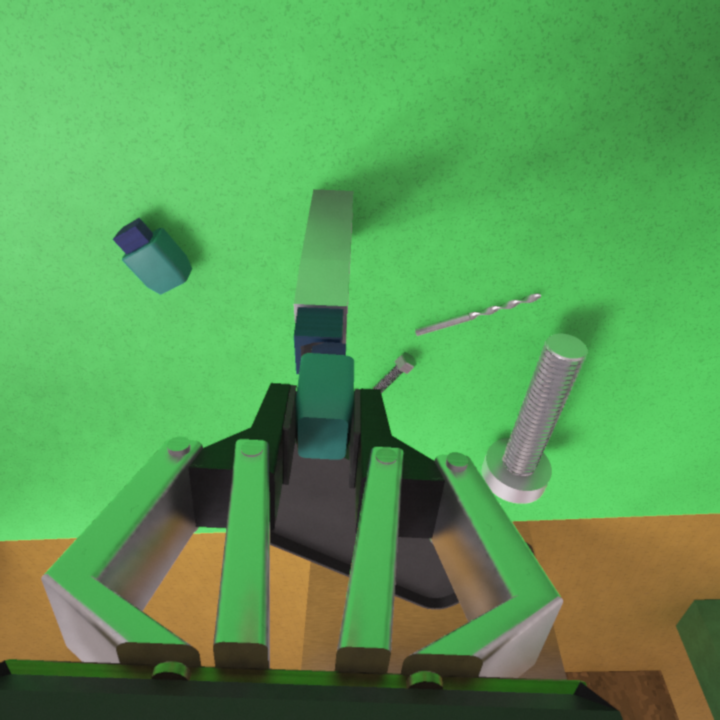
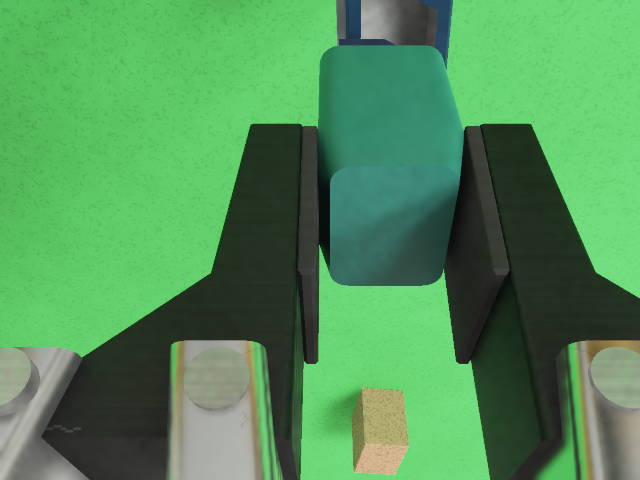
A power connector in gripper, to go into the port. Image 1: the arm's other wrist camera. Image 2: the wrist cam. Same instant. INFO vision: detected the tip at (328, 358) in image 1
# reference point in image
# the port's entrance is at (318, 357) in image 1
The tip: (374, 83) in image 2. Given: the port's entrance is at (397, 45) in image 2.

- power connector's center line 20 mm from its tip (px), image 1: (324, 408)
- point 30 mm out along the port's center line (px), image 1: (310, 439)
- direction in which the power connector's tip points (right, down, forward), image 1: [0.01, -0.67, 0.74]
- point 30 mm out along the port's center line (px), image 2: (424, 156)
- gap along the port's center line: 4 mm
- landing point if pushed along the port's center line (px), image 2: (372, 72)
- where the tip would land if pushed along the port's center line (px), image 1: (329, 349)
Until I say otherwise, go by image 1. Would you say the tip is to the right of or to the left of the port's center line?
right
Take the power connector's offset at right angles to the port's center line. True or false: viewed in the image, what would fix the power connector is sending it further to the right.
False
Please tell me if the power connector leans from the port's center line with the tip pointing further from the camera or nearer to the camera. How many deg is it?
5° further
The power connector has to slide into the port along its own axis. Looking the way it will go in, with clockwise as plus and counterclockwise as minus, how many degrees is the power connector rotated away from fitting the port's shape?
+2°
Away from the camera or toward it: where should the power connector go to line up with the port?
Away from it
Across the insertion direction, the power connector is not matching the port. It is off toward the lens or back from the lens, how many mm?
Toward the lens, 4 mm.
